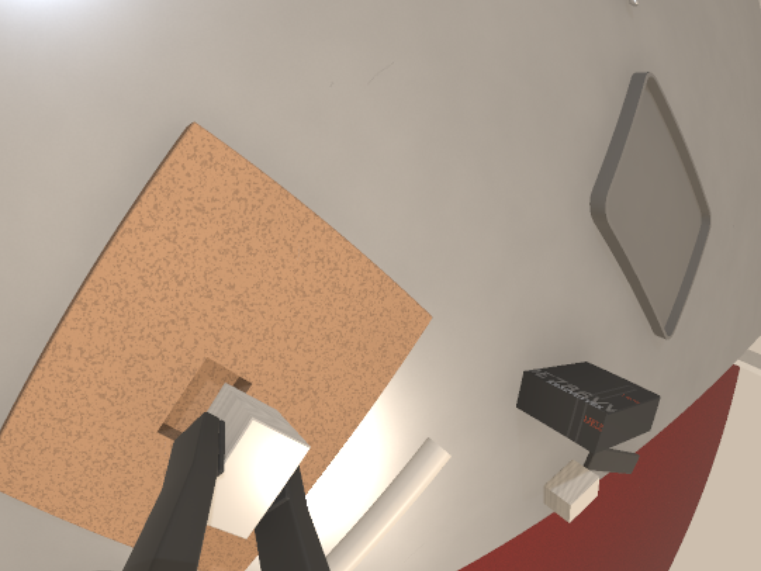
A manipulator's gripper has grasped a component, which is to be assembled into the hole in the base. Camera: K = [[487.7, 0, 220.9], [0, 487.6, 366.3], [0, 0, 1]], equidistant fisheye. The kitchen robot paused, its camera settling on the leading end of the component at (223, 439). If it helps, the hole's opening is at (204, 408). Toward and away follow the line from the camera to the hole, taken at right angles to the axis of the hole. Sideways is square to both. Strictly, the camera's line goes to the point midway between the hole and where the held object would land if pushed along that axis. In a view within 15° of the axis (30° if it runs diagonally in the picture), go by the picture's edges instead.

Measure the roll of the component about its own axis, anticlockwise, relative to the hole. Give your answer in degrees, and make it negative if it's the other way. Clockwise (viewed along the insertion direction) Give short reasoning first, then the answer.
Across its leading end, its midline runs from (197, 479) to (251, 396)
Matched to the hole, that would run from (196, 479) to (252, 396)
So it's rolled about 2° anticlockwise
So: 2

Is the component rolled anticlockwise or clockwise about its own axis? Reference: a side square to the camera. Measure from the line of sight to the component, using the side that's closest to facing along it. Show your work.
Across its leading end, its midline runs from (197, 479) to (251, 396)
Square to the camera, that would run from (179, 464) to (268, 413)
So it's rolled about 31° anticlockwise
So: Anticlockwise

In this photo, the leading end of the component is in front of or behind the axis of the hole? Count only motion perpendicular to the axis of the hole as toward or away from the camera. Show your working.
Leading end at (223, 439), hole at (204, 408)
Gap along the axis ≈ 22.9 mm
Pushed straight in, it lands at (204, 405)
Its miss has a component of 2.5 px toward the viewer
Scale that way ≈ 2.83 px/mm
Offset = 2.5 / 2.83 = 0.9 mm
So: In front

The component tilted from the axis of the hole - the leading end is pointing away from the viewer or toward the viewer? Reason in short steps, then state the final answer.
If it were straight, the component would be seen about 32° from end-on
It's seen about 30° from end-on
Its tail end leans 32 - 30 = 2° toward the viewer, so its leading end points away from the viewer
So: Away

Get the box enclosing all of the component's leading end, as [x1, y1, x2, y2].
[170, 381, 276, 490]

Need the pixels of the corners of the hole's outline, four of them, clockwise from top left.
(207, 356), (252, 383), (202, 454), (156, 432)

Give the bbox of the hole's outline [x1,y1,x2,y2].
[156, 356, 252, 454]

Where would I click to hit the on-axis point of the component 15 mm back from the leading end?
(238, 465)

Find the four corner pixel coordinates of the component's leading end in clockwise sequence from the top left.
(224, 381), (276, 409), (222, 490), (170, 468)

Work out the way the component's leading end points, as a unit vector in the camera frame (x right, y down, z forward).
[-0.24, -0.29, 0.92]

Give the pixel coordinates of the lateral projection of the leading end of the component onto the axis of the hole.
(223, 442)

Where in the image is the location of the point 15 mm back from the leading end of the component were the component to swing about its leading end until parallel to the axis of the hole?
(239, 467)
